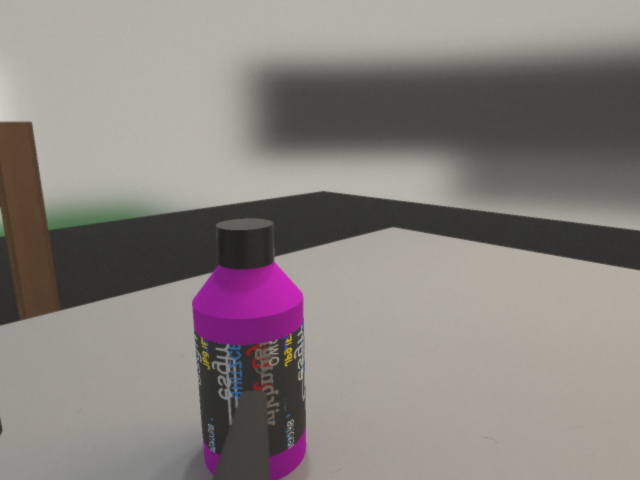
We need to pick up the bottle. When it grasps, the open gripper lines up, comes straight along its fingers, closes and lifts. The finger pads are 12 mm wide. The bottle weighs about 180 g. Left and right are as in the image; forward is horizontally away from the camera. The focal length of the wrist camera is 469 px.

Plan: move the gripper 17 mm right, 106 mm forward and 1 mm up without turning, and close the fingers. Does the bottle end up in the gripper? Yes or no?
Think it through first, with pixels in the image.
Open fingertips: (190, 273) and (315, 271)
Their height above the table: 110 mm
Way in: clear.
Between the pads: nothing. They close 6 mm short of it.
Answer: No
